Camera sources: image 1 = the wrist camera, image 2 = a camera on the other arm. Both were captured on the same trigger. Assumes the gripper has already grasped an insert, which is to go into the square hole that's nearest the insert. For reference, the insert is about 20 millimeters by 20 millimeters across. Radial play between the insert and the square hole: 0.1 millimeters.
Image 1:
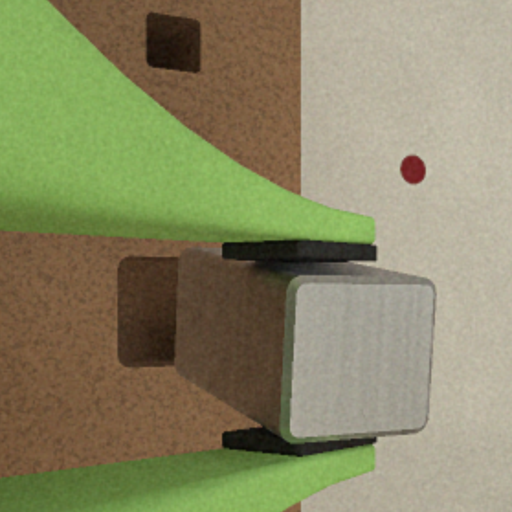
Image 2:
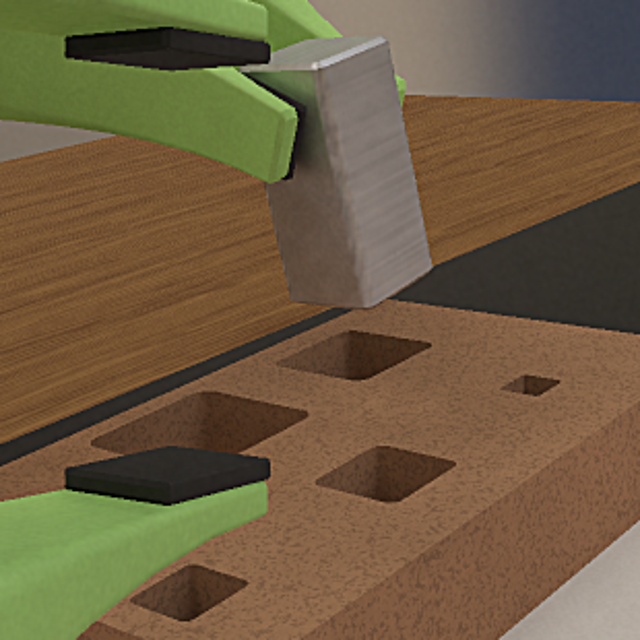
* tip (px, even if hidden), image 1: (239, 311)
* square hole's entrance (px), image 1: (173, 311)
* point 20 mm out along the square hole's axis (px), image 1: (211, 312)
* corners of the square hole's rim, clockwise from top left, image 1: (117, 255), (226, 258), (226, 364), (117, 368)
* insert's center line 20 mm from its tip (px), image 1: (287, 330)
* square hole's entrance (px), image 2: (386, 472)
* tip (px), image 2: (362, 286)
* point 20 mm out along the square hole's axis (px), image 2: (376, 372)
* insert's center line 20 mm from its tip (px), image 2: (340, 183)
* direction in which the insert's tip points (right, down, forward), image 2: [0.18, 0.94, 0.29]
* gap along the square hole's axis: 36.2 mm
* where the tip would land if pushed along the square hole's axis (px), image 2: (380, 470)
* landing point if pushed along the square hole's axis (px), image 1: (166, 310)
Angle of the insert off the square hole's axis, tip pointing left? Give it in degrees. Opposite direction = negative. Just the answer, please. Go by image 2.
-6
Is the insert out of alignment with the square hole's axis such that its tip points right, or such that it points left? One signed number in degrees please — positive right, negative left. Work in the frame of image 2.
6
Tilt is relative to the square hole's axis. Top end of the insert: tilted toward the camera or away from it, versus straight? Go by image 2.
Toward
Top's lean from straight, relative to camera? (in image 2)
4° toward the camera.
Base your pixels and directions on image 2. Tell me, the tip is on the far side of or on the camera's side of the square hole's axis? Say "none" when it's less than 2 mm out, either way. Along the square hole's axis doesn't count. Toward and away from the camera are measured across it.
none
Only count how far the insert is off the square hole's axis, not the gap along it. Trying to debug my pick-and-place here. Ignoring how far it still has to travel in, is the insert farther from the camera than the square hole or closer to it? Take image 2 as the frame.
Farther
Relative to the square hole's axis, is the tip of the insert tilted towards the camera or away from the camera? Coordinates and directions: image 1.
away
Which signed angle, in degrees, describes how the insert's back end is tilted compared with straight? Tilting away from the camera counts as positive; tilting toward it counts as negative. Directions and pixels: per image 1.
-2°
